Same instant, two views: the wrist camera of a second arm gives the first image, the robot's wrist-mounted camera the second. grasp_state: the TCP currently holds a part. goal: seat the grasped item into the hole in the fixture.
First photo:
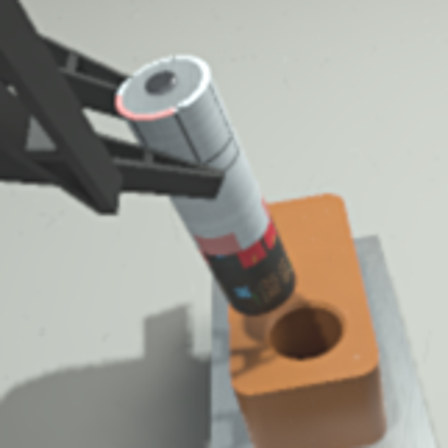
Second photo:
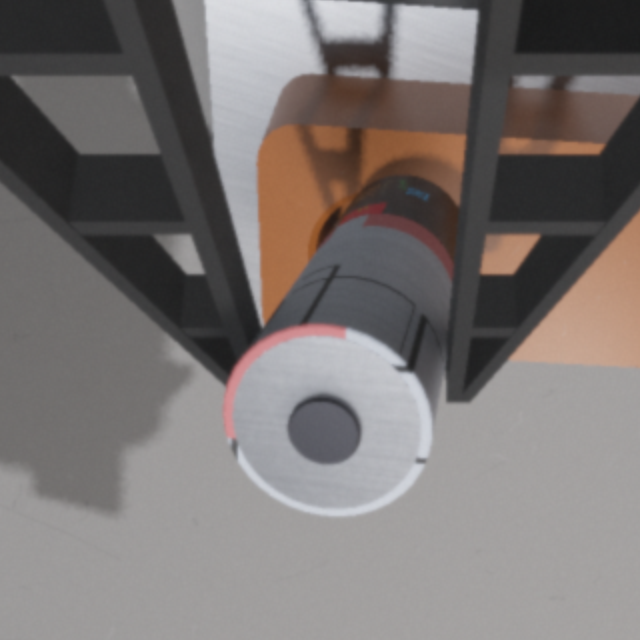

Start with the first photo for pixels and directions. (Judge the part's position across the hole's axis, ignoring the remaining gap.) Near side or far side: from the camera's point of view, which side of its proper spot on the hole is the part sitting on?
Far side
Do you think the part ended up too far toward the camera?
No
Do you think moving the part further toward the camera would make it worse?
No
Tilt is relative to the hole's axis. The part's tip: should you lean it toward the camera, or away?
toward
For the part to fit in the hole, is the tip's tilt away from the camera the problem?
Yes
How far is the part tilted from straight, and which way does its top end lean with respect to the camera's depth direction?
6 degrees, top end toward the camera
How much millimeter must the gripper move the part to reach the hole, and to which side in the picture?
9.6 mm to the right
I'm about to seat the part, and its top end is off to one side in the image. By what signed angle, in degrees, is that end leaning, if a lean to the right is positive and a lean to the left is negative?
-8°
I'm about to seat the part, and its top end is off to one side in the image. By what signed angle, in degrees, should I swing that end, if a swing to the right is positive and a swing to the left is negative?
8°
